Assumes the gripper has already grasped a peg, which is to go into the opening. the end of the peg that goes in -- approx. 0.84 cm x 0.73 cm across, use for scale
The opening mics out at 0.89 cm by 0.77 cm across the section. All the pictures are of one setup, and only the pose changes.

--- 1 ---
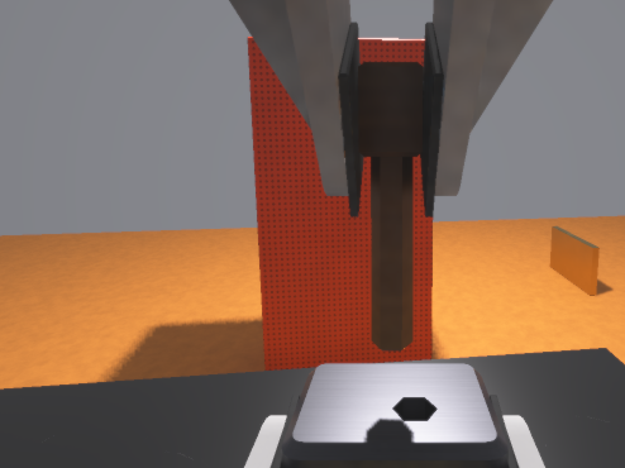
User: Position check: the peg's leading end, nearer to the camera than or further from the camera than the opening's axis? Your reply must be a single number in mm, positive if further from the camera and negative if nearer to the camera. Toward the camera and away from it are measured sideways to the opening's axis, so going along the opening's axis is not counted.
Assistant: +5

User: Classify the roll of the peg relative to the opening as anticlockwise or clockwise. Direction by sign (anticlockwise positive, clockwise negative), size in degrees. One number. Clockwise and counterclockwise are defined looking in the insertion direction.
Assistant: -2.5

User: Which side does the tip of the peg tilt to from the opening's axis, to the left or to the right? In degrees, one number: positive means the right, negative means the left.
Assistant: 0.0
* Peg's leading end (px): (392, 344)
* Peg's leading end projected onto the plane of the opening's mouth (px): (392, 395)
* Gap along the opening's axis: 11 mm

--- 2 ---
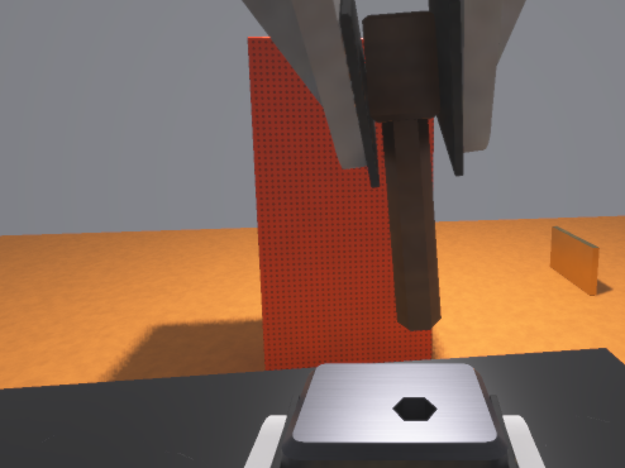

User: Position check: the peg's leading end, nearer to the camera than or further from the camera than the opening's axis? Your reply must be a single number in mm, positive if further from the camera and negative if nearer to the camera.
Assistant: -1

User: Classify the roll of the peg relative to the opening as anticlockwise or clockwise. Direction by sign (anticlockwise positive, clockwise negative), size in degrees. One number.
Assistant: 0.0

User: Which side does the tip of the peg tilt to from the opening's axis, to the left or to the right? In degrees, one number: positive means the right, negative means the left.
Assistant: +4.2
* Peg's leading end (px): (419, 323)
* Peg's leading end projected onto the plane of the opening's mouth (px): (419, 411)
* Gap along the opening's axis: 17 mm

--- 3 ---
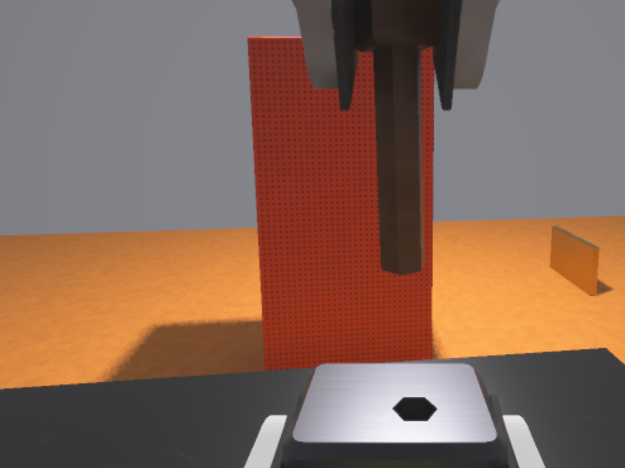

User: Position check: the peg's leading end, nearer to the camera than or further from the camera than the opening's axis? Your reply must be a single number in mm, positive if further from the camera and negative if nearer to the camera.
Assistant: -4

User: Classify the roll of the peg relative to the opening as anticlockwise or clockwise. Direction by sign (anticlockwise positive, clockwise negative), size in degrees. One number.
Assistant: +19.0

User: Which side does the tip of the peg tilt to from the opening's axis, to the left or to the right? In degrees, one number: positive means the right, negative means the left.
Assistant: +1.5
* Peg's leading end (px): (403, 267)
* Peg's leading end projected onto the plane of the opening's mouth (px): (402, 421)
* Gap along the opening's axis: 29 mm

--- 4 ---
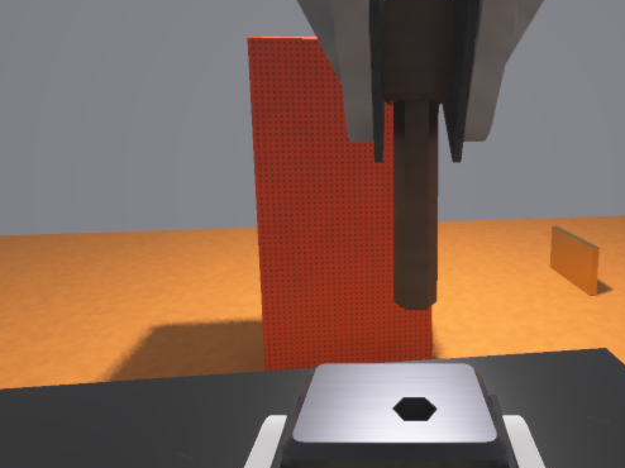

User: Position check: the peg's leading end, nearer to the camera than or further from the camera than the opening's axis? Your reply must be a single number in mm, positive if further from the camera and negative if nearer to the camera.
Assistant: 0

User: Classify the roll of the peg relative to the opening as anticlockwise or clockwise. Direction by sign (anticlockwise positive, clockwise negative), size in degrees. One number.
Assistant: 0.0

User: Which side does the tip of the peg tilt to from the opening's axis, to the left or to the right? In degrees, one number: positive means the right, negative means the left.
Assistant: 0.0
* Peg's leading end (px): (415, 304)
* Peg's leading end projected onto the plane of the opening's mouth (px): (414, 408)
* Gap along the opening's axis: 21 mm

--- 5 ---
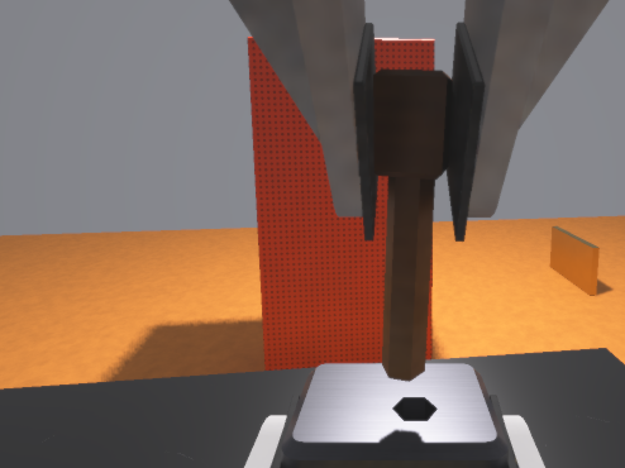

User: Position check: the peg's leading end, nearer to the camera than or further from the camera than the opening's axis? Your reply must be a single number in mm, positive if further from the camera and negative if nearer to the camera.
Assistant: -1

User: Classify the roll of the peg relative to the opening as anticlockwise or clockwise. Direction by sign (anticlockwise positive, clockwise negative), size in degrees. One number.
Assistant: -12.2

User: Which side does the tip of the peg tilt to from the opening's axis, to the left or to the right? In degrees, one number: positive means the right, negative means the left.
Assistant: -2.3
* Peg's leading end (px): (403, 370)
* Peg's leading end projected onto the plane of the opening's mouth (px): (402, 411)
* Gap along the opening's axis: 8 mm

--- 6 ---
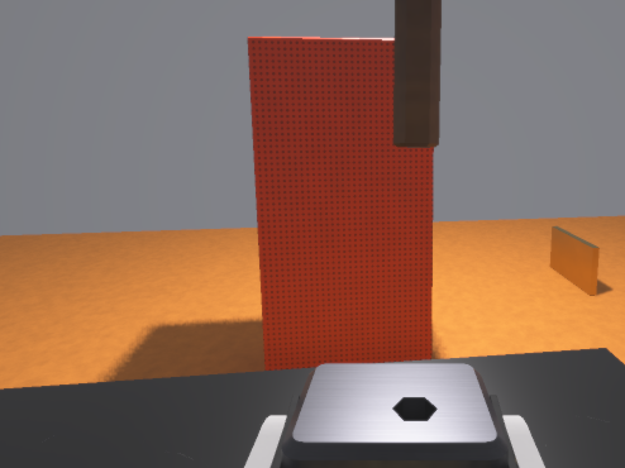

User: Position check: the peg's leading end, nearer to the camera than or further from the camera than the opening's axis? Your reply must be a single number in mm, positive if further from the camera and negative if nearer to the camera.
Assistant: -2

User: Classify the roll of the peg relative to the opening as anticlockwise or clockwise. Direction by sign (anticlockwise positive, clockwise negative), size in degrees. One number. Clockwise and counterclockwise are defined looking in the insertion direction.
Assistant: 0.0

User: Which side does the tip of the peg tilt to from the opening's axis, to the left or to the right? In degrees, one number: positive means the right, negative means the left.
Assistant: -0.6
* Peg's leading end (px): (416, 147)
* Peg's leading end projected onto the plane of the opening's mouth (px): (415, 413)
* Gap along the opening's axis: 51 mm
